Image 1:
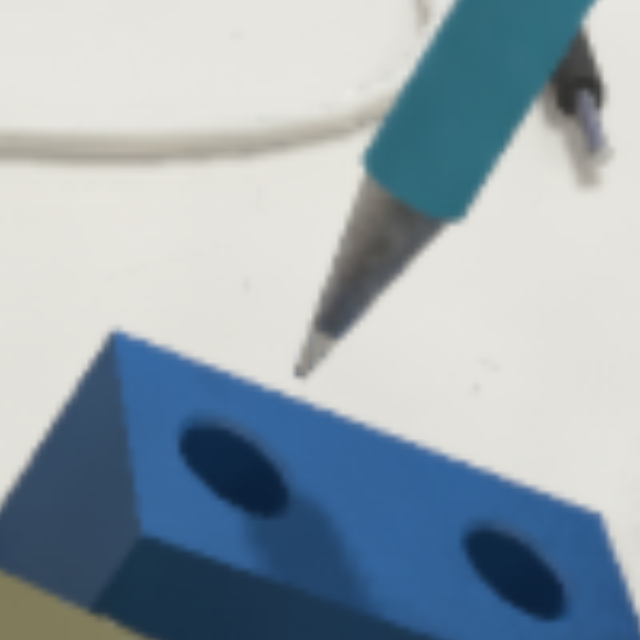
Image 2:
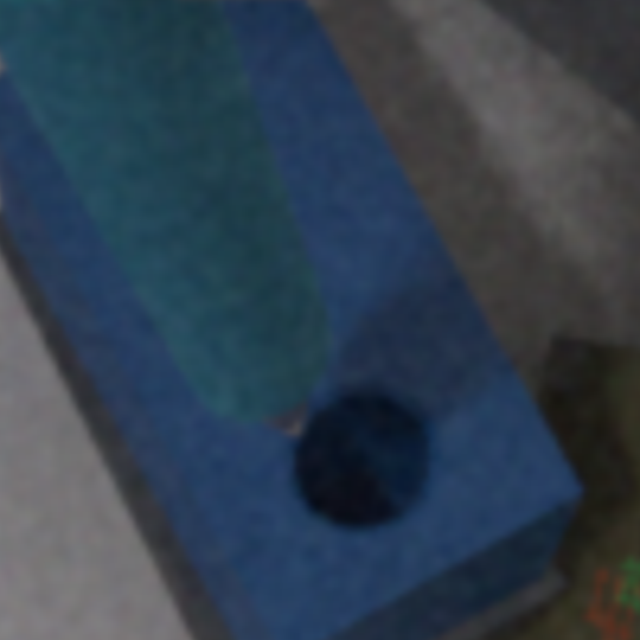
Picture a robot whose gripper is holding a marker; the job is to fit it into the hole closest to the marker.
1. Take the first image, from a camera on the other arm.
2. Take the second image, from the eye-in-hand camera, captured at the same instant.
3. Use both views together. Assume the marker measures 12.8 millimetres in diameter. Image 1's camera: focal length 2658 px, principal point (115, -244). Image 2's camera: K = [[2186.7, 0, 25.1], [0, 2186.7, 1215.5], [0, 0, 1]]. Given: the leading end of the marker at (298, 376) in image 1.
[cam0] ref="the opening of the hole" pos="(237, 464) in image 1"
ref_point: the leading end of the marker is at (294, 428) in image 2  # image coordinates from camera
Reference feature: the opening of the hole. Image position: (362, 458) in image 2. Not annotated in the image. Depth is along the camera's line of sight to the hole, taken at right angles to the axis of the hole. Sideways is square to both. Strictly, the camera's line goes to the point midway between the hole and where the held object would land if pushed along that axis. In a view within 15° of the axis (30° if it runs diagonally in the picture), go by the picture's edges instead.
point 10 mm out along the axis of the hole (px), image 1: (283, 397)
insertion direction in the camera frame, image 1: [-0.47, 0.81, 0.35]
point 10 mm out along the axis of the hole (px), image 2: (367, 423)
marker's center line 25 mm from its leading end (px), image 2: (256, 345)
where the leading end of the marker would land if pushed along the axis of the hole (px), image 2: (292, 459)
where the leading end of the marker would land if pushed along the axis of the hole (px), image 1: (257, 437)

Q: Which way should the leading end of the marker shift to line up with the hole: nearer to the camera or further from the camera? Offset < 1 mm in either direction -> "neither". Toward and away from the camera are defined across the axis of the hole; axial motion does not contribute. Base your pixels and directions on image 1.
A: nearer

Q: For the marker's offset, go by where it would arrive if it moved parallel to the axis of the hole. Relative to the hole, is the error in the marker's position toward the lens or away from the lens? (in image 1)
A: Away from the lens

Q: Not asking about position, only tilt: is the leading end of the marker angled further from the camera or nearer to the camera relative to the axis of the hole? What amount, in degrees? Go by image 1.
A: 8 deg nearer

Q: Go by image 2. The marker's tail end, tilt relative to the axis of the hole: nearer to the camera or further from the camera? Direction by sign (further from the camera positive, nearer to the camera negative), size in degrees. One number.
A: -4
